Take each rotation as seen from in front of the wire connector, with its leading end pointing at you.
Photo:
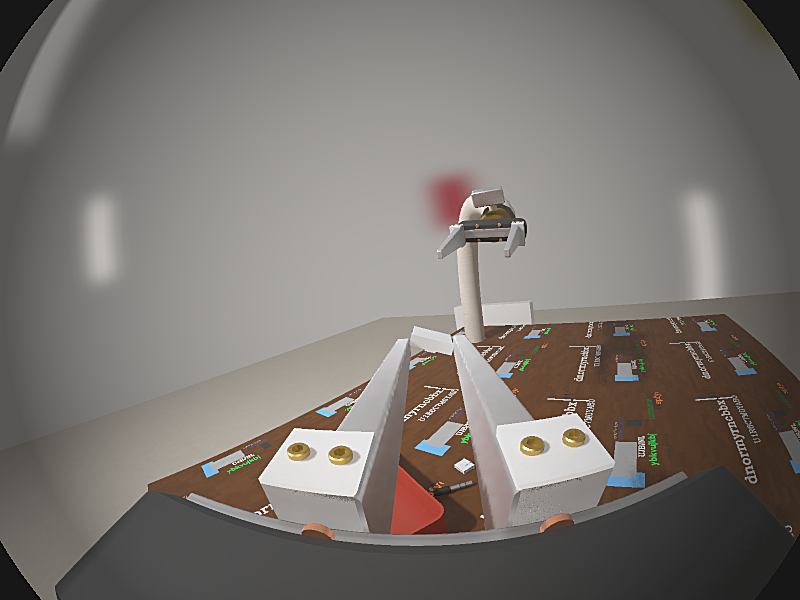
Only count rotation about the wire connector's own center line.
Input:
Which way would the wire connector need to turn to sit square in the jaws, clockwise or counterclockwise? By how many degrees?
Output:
18° clockwise
